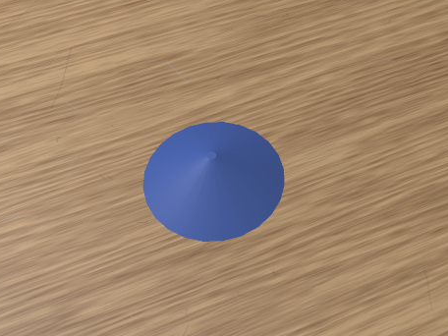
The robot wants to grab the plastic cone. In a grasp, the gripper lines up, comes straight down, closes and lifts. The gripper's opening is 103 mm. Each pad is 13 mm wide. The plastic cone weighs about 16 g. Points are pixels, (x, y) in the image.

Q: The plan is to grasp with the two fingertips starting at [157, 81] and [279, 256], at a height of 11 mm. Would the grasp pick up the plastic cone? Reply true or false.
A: false
